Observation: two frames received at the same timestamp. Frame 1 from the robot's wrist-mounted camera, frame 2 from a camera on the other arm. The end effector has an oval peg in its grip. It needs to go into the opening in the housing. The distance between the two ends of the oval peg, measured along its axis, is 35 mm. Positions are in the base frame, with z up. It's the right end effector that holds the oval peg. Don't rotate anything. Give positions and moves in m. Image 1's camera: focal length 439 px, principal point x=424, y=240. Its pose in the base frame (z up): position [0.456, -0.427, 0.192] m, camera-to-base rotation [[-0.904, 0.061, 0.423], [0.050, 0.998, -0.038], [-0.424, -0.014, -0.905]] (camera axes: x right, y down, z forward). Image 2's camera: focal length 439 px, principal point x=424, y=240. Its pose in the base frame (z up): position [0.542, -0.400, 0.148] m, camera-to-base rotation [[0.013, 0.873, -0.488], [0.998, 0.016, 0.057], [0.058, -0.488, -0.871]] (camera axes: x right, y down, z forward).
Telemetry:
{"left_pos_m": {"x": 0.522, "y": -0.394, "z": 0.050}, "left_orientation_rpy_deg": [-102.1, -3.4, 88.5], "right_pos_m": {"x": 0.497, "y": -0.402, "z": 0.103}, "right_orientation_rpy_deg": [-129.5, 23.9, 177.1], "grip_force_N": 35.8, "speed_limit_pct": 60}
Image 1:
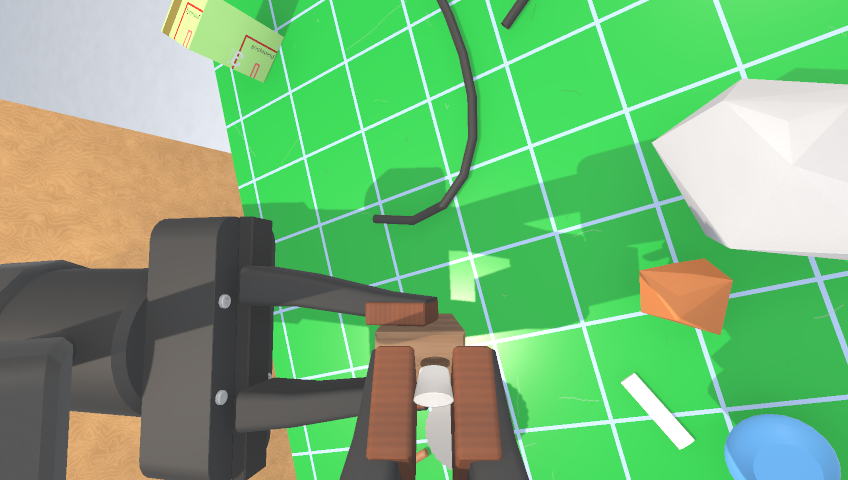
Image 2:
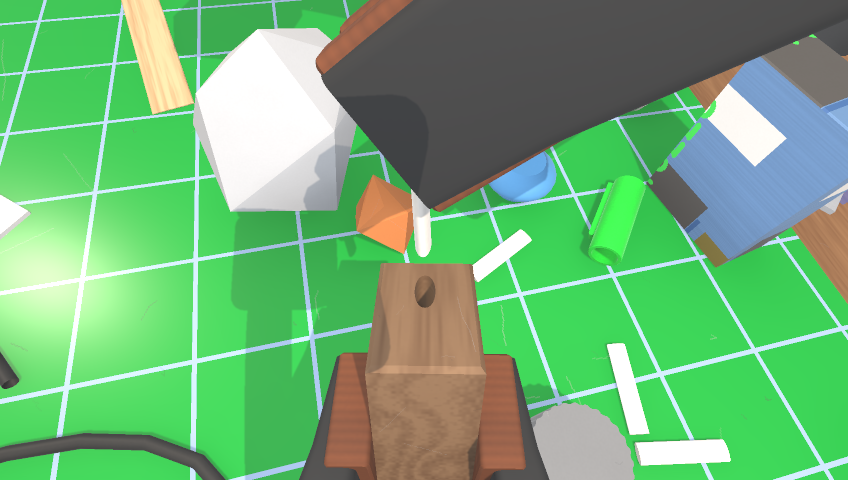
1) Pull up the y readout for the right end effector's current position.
-0.402 m
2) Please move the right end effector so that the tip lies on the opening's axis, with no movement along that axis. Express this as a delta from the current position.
{"x": -0.001, "y": 0.000, "z": 0.000}
